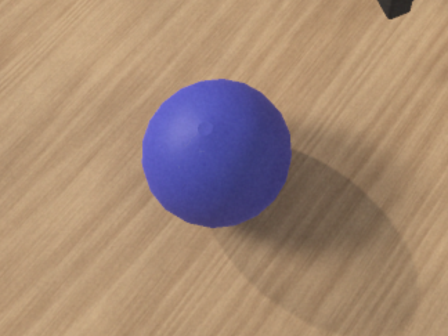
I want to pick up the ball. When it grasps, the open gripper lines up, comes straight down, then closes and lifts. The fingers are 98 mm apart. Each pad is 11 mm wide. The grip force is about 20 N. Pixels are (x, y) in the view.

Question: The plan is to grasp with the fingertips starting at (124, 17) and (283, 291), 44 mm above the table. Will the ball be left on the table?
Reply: Yes.
